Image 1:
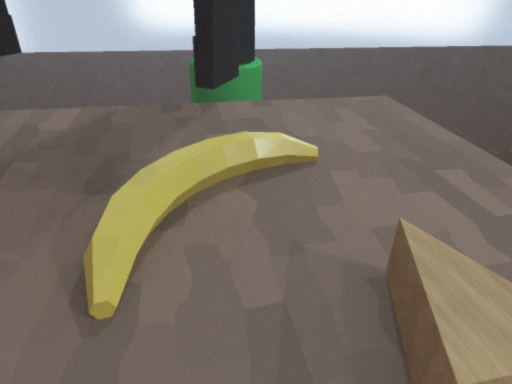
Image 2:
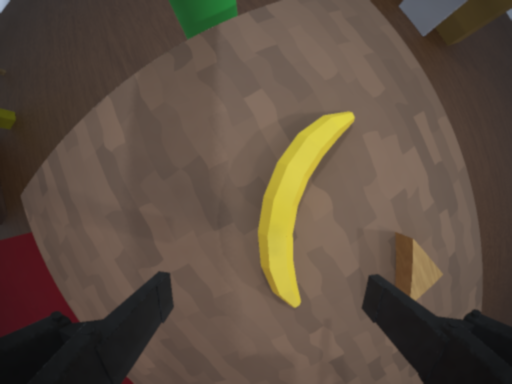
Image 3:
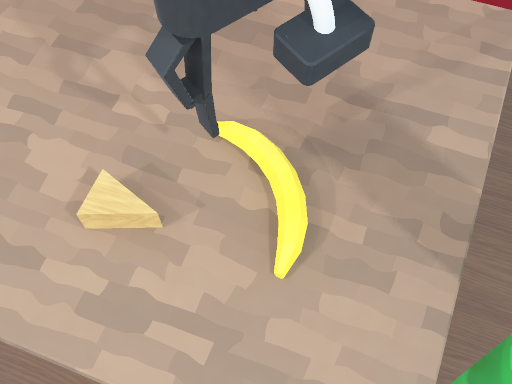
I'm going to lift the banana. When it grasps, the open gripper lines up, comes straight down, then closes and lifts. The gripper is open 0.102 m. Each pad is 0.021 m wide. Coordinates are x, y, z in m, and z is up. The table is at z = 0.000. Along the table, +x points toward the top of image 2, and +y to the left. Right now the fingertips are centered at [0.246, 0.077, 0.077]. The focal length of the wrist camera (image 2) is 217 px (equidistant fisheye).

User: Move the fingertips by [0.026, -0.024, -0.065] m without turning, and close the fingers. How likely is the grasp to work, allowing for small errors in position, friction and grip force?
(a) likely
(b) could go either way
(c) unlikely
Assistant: b
